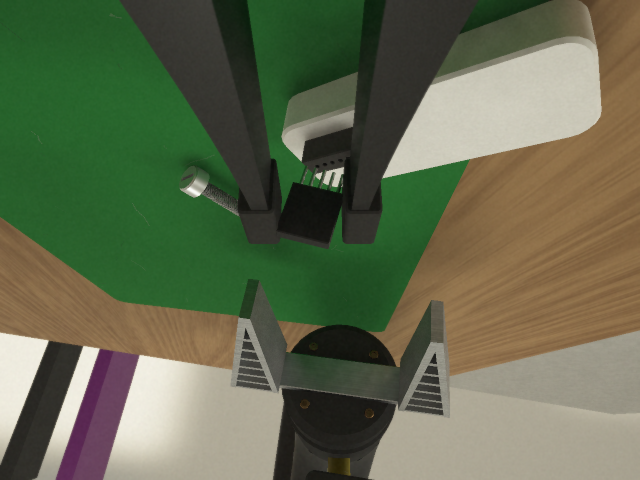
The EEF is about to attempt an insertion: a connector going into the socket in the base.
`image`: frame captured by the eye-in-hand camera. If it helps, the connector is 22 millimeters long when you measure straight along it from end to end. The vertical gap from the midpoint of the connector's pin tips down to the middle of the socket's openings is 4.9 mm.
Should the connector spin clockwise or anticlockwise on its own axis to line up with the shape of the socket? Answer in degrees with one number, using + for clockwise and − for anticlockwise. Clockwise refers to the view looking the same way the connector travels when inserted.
-31

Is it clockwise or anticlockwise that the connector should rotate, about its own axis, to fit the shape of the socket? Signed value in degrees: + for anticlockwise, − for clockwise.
31

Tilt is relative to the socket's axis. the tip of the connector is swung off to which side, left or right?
right

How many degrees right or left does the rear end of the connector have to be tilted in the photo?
9° right.

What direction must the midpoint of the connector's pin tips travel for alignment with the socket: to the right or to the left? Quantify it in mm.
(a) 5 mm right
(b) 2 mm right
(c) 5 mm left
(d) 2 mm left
b

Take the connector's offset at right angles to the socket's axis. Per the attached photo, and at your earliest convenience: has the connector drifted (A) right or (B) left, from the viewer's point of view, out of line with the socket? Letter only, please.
B
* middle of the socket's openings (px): (332, 162)
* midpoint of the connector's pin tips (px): (324, 170)
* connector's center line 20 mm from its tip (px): (304, 234)
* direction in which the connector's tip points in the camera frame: [0.27, -0.87, 0.42]
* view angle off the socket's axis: 55 degrees
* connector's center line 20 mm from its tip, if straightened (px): (315, 236)
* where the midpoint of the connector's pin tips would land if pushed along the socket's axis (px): (327, 156)
